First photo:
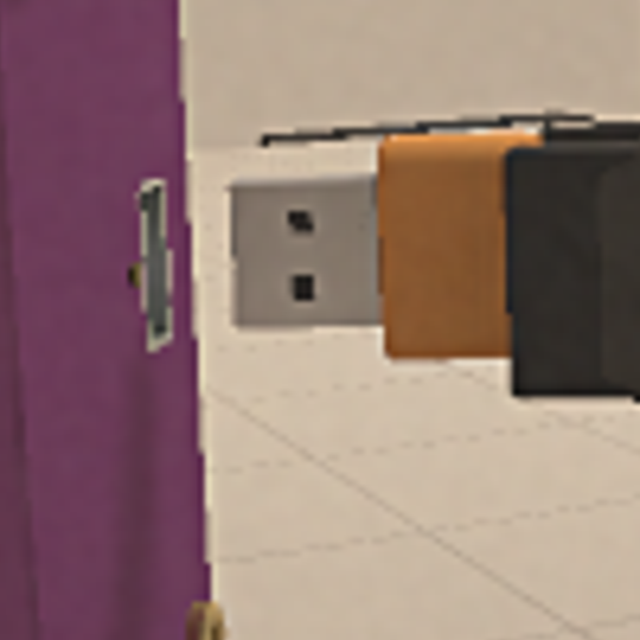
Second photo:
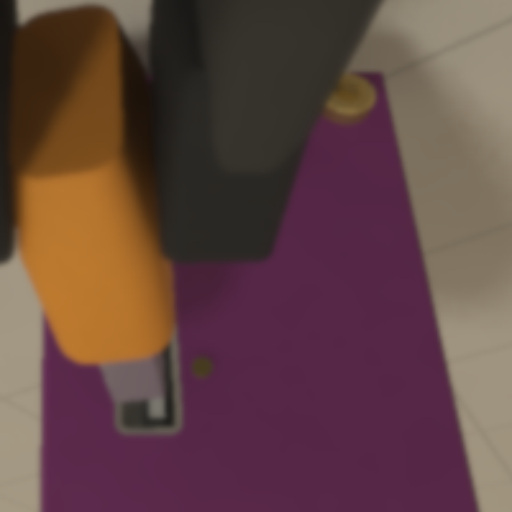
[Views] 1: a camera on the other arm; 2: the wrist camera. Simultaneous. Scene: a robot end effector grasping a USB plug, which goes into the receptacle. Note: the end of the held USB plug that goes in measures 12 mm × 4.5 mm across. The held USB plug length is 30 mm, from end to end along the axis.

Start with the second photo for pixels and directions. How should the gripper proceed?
Tilt the USB plug's rear end 11° right, pivoting on its leading end. Move the USB plug 1.1 mm right and 0.8 mm away from the camera. Then slide it straight in.

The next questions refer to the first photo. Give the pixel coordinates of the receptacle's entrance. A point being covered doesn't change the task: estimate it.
[155, 263]

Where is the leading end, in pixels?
[234, 253]

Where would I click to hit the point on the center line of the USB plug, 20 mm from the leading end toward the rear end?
[480, 245]

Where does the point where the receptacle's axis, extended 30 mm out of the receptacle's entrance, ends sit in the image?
[518, 262]

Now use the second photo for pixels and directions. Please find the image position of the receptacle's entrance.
[146, 368]

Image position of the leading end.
[137, 341]

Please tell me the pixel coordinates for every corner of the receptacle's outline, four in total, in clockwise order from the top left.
[118, 313], [169, 313], [176, 428], [121, 428]

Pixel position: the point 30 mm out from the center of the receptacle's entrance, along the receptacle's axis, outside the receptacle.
[172, 145]

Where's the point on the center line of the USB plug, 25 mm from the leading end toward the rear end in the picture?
[80, 142]

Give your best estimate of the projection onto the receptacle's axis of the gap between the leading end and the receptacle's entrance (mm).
6.5 mm

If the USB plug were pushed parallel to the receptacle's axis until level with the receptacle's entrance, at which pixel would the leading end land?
[134, 375]

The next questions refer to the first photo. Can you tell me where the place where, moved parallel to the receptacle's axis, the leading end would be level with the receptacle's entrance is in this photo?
[159, 253]

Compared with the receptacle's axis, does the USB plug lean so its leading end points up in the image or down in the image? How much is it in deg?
Down, 1°

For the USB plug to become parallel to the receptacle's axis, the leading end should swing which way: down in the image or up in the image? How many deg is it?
Up, 1°
